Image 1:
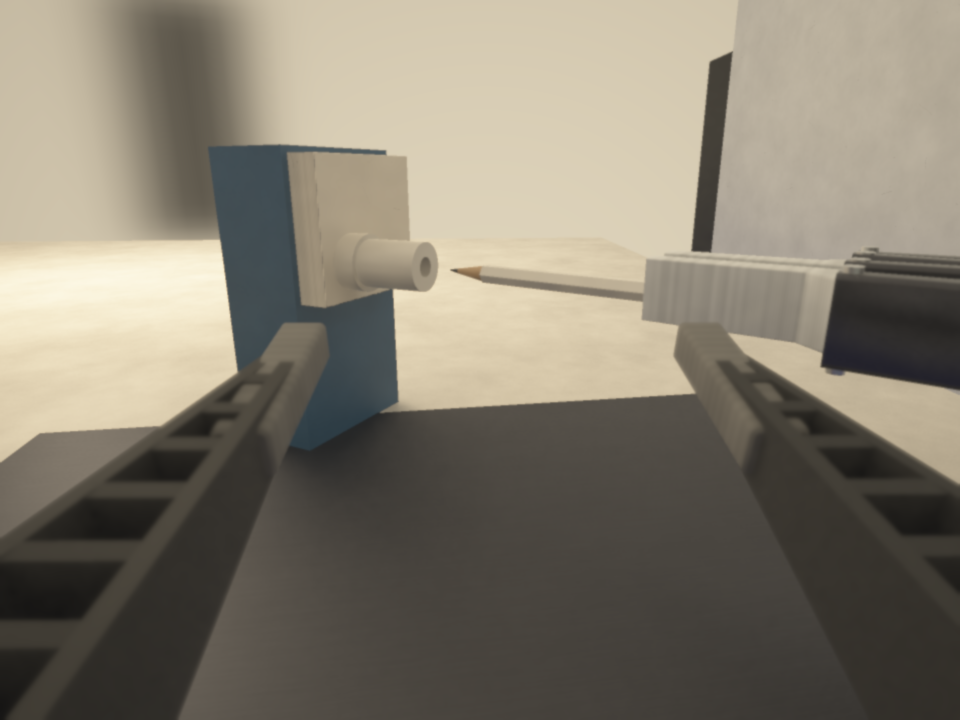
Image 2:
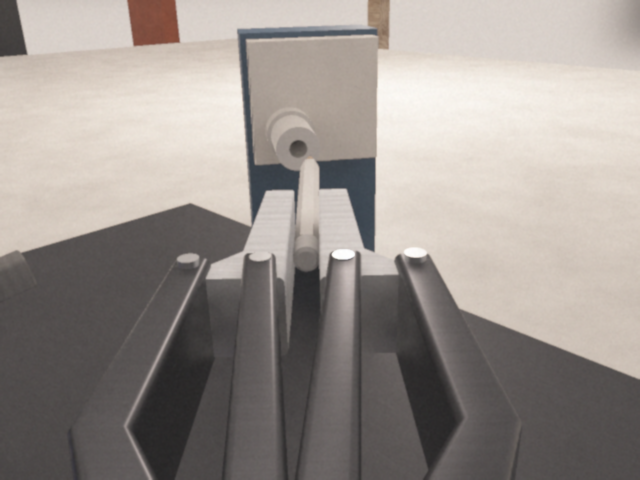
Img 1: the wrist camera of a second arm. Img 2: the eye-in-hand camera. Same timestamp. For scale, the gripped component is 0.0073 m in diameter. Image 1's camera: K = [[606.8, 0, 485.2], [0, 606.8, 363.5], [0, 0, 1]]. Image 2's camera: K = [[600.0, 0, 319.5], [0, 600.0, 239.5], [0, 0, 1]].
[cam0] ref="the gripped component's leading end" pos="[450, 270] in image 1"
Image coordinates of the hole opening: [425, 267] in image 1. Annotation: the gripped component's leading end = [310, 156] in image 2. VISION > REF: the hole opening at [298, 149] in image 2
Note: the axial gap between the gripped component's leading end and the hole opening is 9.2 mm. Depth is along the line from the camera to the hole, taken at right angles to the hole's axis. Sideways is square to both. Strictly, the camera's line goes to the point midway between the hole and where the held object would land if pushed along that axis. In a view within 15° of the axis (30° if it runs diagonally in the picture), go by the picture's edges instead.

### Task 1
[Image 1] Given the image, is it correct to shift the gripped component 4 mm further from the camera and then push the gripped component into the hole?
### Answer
No. That move goes the wrong way. Swing the gripped component's back end 9 deg further from the camera, pivoting on its leading end. Move the gripped component 4 mm nearer to the camera. Then slide it straight in.
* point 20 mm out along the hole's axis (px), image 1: [470, 270]
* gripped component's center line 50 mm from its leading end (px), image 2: [308, 193]
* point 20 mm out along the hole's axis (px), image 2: [304, 160]
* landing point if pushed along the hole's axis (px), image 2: [307, 150]
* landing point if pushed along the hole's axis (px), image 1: [430, 268]
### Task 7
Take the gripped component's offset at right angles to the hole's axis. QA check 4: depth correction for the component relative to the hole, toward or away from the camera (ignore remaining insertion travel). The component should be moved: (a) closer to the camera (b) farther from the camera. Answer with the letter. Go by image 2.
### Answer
a
